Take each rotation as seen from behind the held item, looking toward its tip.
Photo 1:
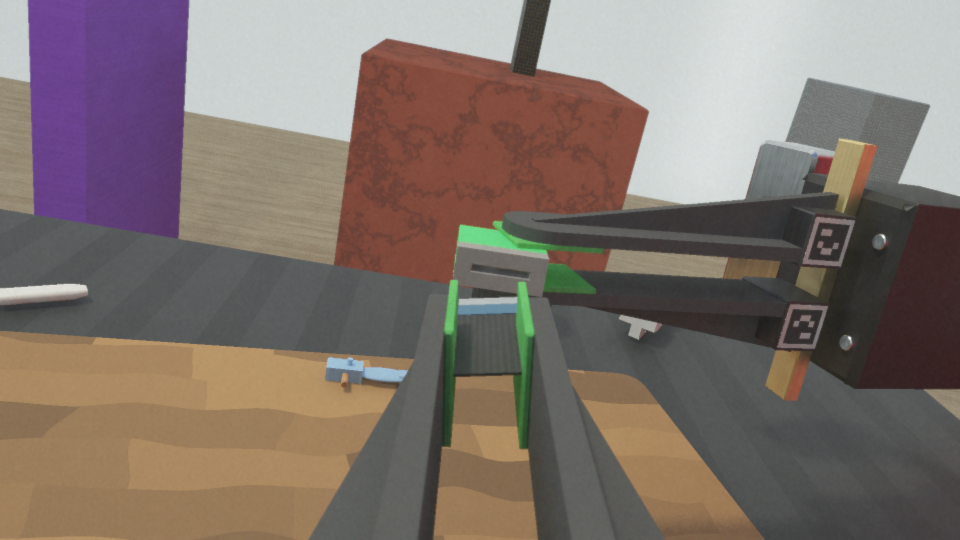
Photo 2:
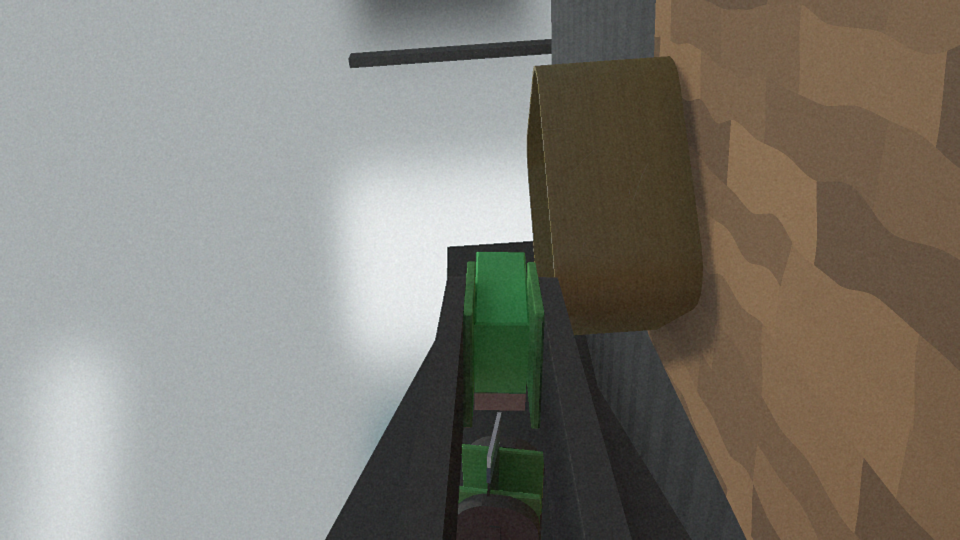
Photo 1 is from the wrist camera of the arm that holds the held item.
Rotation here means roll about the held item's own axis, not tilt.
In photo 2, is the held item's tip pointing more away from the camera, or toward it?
Toward

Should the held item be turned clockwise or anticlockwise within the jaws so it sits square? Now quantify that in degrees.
4° clockwise
